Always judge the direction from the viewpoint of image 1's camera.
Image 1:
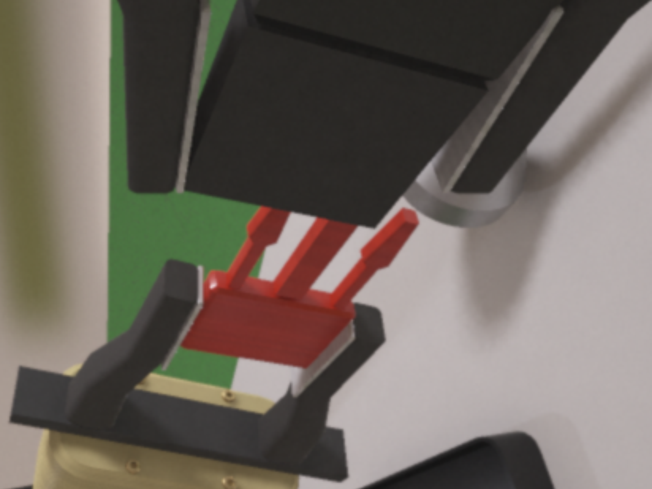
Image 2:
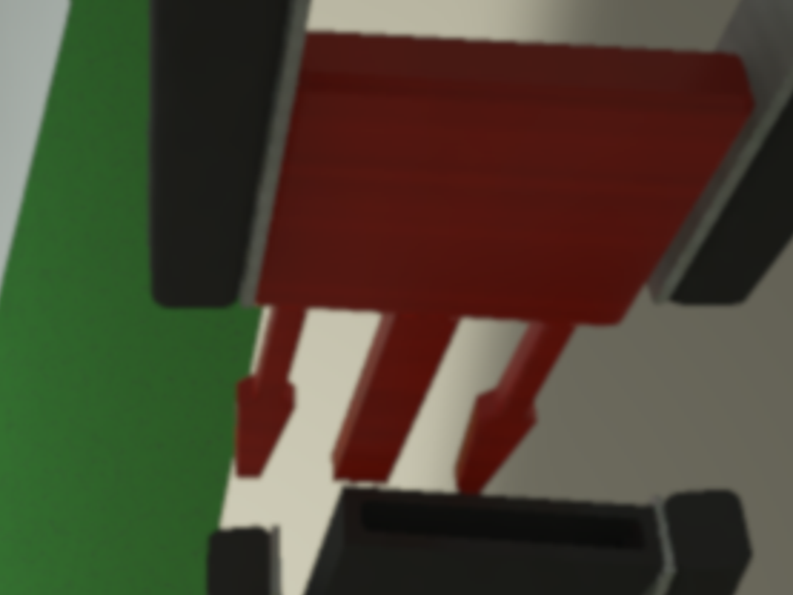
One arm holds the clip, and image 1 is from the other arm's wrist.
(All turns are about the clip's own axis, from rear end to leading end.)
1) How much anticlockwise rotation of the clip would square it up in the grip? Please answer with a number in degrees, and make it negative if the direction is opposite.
-4
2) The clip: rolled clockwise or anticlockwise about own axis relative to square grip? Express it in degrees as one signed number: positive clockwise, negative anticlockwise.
-4
